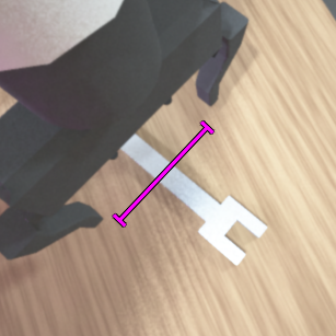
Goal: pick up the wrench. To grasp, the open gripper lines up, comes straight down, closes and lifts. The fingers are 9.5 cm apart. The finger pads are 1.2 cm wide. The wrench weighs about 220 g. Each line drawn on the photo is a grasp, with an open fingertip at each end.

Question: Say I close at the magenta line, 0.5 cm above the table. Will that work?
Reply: Yes
